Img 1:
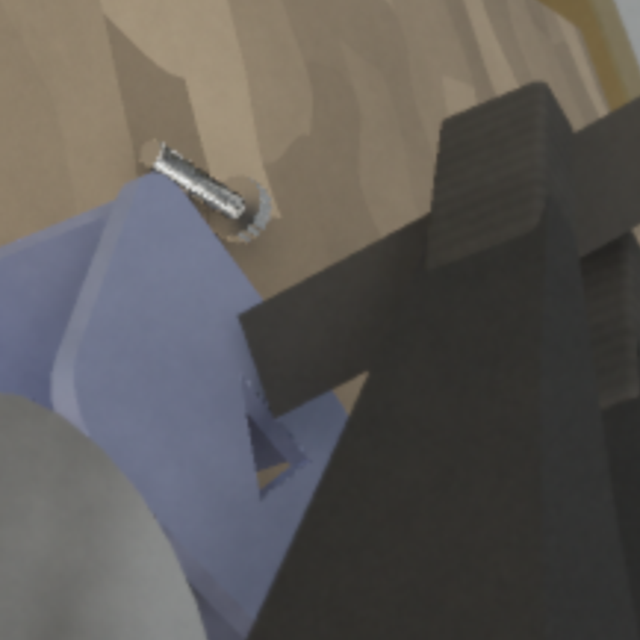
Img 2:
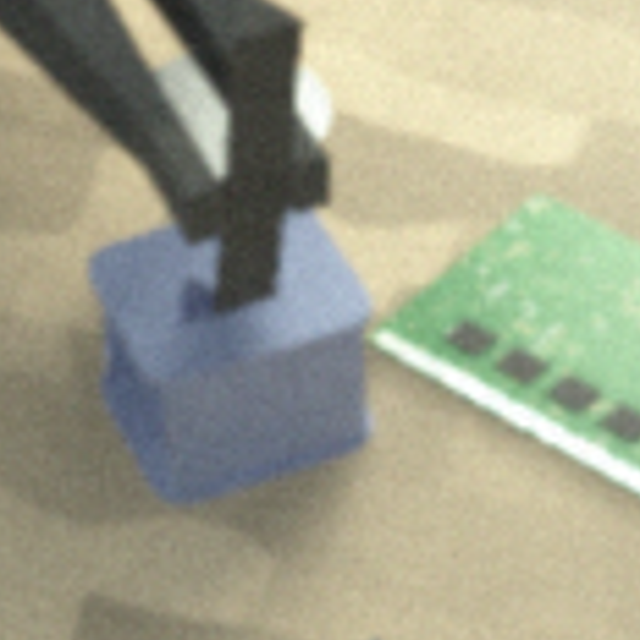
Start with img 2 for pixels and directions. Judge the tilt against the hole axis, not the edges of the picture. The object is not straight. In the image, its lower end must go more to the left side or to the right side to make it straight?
right

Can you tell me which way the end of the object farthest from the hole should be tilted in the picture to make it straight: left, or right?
Left

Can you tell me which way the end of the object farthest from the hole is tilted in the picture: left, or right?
Right

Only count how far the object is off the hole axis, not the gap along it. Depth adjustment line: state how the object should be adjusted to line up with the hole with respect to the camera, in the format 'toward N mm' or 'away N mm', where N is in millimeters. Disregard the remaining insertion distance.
away 1 mm

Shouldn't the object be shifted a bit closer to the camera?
No

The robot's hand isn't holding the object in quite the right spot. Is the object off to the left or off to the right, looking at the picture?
It's off to the right.

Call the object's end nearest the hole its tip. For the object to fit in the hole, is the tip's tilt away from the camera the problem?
Yes

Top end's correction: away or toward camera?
away

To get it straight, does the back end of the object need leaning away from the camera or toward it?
Away from the camera
